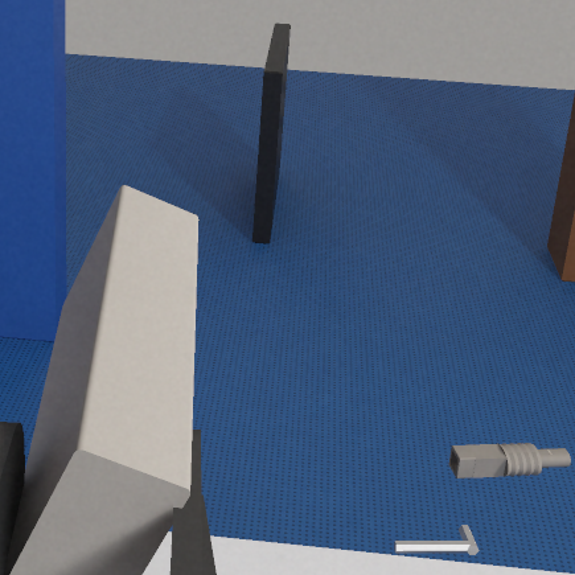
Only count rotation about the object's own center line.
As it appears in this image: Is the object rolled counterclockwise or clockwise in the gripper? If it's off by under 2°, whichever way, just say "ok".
clockwise
